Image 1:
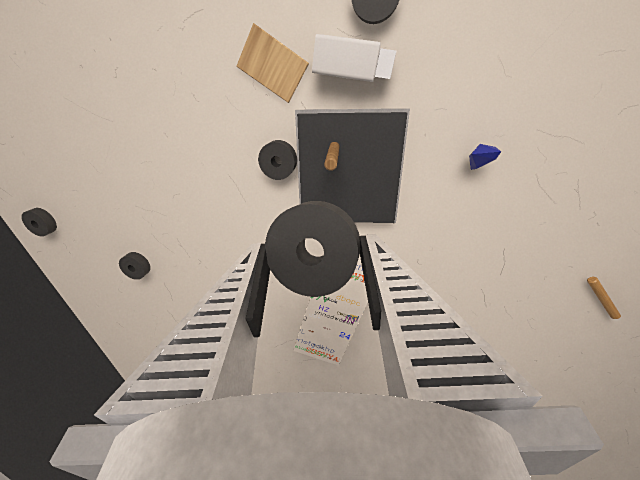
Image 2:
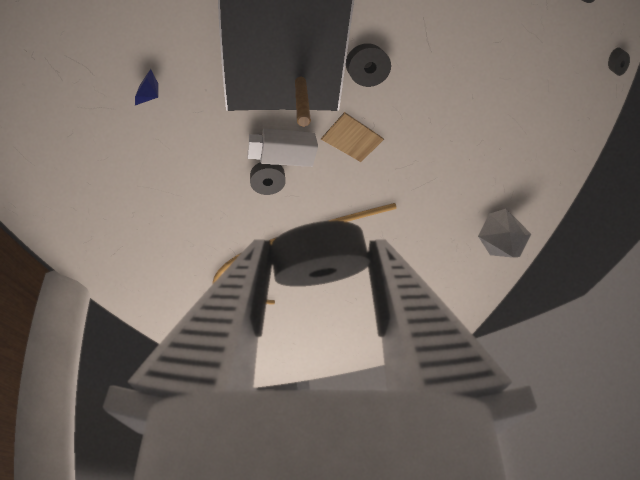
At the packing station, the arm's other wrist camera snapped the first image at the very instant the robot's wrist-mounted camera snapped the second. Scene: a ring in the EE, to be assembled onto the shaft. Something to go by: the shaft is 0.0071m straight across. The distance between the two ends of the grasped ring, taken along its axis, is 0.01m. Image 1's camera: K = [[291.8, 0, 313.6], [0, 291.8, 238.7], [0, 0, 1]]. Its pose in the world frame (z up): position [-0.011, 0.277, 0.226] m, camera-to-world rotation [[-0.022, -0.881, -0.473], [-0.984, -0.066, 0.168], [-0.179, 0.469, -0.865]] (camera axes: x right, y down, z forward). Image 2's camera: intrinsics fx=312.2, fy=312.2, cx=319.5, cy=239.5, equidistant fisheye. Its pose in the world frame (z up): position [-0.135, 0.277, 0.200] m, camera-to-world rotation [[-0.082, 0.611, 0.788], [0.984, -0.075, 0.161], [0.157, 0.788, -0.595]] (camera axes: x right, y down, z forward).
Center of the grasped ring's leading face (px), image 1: (317, 244)
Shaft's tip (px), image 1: (330, 164)
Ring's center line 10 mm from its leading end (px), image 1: (309, 252)
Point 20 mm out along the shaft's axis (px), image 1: (328, 174)
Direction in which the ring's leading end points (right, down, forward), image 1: [0.23, -0.22, 0.95]
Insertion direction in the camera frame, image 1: [0.10, -0.47, 0.88]
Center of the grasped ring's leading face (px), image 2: (316, 241)
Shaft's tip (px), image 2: (303, 121)
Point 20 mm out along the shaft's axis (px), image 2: (305, 143)
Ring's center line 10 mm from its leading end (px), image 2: (322, 272)
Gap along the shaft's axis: 81 mm
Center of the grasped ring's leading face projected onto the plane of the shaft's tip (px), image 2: (304, 110)
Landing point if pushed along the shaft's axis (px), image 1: (330, 175)

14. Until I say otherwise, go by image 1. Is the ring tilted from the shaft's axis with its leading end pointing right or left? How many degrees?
10° right

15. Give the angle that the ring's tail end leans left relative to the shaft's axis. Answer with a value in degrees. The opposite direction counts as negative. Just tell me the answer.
10

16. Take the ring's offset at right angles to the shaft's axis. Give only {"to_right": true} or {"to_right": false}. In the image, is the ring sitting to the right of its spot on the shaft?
{"to_right": true}

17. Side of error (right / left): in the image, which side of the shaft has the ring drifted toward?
Right

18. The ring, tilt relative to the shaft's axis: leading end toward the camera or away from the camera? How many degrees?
13° away

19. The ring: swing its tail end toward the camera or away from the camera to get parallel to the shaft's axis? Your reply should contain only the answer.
Away

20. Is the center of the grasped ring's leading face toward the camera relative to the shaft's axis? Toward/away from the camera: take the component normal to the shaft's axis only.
No

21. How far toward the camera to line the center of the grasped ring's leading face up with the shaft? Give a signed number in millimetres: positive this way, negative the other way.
6
